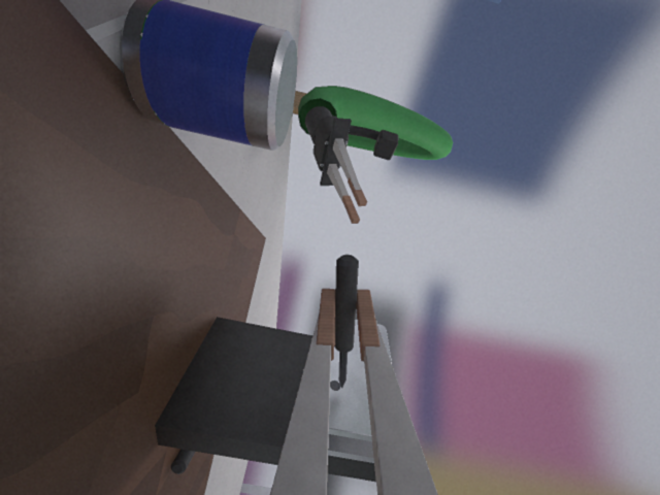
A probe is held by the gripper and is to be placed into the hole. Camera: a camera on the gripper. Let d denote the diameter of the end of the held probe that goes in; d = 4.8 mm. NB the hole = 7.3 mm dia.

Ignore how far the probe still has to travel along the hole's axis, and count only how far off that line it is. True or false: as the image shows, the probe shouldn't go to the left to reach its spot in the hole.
False
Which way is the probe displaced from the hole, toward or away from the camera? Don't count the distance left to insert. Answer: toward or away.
toward
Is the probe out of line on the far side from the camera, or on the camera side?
On the camera side, 2.8 mm.
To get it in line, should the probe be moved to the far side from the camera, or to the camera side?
To the far side from the camera, 2.8 mm.
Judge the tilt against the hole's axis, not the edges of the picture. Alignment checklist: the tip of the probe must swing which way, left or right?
left
